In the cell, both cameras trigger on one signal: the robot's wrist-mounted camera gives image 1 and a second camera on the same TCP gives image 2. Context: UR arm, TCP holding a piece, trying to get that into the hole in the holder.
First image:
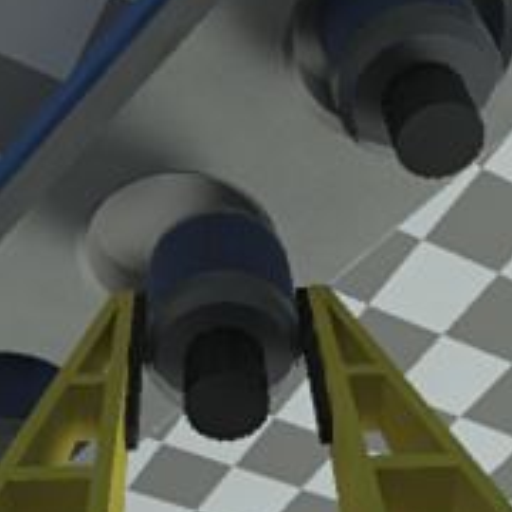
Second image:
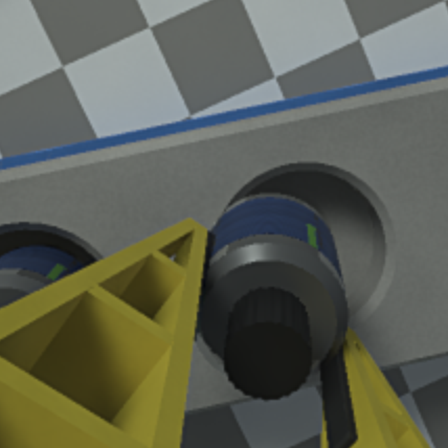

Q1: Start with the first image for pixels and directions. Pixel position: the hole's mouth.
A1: (177, 254)
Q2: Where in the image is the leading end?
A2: (218, 263)
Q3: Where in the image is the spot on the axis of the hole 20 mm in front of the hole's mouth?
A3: (178, 326)
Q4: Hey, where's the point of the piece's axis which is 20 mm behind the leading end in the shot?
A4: (221, 322)
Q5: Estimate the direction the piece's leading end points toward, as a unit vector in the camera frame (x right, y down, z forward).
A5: [-0.01, -0.47, 0.88]
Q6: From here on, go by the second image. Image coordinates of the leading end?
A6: (270, 252)
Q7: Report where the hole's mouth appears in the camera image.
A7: (305, 255)
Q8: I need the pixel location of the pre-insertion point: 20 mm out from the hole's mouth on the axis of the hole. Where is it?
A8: (320, 279)
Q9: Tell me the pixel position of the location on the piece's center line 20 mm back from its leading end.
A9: (269, 294)
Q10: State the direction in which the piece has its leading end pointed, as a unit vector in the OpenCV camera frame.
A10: [0.01, -0.34, 0.94]
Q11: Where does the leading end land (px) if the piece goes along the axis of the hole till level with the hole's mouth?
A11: (267, 245)
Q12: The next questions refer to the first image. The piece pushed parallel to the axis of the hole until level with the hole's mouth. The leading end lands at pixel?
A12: (216, 241)
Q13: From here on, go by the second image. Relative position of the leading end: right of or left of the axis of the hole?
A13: left
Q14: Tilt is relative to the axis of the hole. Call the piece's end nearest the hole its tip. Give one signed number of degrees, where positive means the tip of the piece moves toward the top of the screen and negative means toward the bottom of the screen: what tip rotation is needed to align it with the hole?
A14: -9
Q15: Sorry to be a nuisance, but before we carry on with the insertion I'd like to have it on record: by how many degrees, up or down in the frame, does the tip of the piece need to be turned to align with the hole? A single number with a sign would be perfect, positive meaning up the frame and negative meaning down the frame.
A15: -9°
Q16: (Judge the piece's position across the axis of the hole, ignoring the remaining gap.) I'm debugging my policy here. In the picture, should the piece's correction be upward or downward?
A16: Downward
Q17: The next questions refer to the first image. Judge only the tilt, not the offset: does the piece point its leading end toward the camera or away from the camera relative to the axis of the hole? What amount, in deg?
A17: 10° away
